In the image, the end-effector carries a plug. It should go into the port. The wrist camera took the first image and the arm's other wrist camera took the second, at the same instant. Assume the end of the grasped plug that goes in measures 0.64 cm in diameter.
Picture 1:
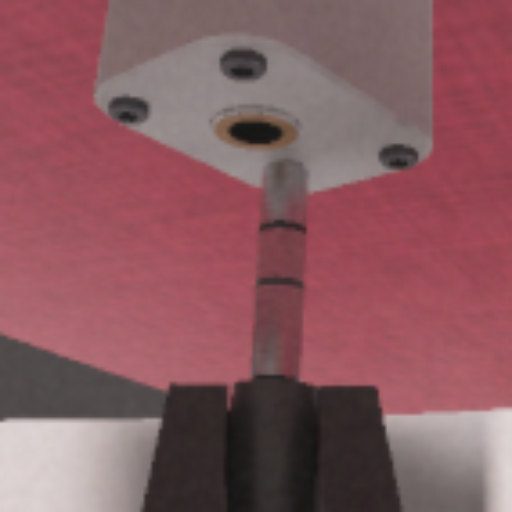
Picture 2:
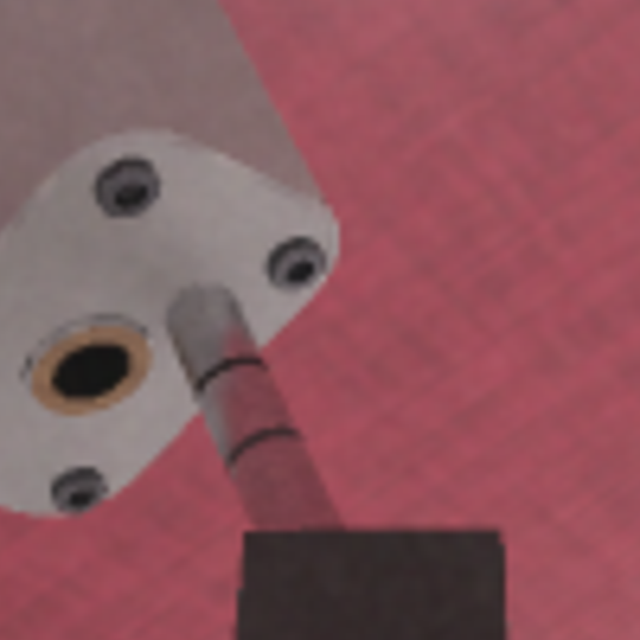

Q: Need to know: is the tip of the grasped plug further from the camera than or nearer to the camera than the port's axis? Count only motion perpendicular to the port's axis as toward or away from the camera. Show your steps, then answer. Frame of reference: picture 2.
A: Picture 2: leading end at (197, 304), port at (91, 371)
Picture 1: leading end at (286, 165), port at (255, 132)
Let g be the gap along the axis, d the offset away from picture 2's camera, and s the offset to the right in picture 2
s ≈ 10.2 mm
In picture 2 it looks -2.0 mm out along the axis: 0.77 g + 0.64 d - 0.03 s = -2.0
In picture 1 it looks 4.4 mm across the axis (right is positive): -0.99 d + 0.16 s = 4.4
Solving: g = 0.1 mm, d = -2.8 mm
So: Nearer
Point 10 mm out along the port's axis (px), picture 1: (250, 207)
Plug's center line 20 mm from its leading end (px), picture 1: (278, 310)
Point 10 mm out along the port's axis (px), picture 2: (127, 462)
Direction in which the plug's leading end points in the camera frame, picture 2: [-0.44, -0.70, 0.56]
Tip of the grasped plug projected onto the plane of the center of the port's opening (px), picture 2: (196, 303)
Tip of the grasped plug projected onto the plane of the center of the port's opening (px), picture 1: (286, 164)
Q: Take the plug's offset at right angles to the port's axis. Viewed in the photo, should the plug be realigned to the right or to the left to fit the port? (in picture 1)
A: Left
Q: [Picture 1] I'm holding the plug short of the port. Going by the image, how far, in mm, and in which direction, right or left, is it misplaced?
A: 4.2 mm, right
